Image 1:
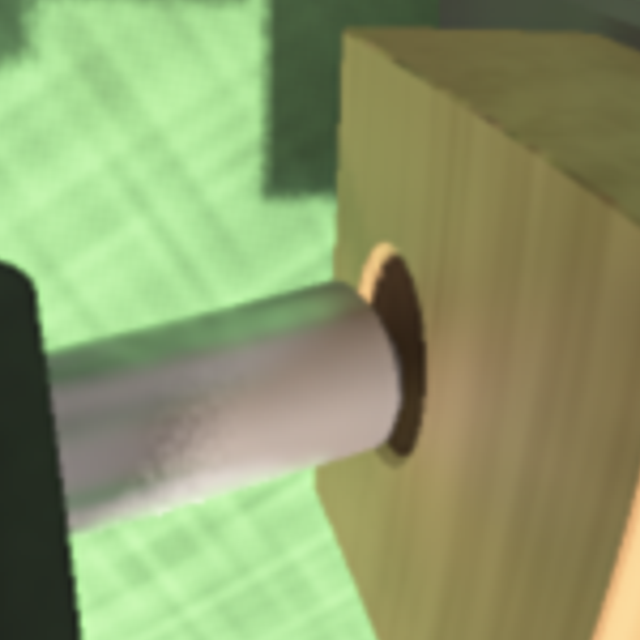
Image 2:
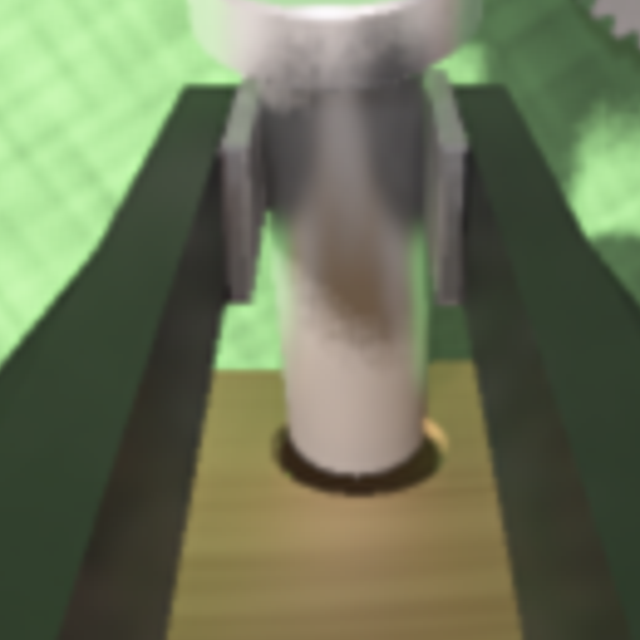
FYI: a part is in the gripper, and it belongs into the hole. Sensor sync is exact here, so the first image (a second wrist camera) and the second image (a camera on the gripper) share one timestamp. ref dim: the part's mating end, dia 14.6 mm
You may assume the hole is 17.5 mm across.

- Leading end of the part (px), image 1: [362, 360]
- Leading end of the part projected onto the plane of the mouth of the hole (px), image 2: [358, 449]
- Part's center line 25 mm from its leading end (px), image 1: [91, 435]
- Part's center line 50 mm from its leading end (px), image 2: [337, 32]
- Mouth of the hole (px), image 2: [359, 447]
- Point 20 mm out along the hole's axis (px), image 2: [359, 283]
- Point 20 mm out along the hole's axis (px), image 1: [160, 367]
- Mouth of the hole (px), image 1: [388, 356]
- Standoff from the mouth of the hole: 2.5 mm
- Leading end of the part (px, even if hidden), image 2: [358, 430]
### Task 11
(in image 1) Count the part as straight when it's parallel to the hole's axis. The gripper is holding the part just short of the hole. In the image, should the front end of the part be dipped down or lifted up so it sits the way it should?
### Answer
down
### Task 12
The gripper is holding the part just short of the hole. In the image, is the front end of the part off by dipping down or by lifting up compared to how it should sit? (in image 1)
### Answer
up
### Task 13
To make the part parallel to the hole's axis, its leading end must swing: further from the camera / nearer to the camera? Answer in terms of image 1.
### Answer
Nearer
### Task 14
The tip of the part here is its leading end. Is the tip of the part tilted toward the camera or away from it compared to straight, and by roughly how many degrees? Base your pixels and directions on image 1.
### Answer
Away from the camera, 14°
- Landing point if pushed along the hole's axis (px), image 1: [389, 359]
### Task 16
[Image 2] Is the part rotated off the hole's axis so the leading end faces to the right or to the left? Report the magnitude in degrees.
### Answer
Right, 2 deg
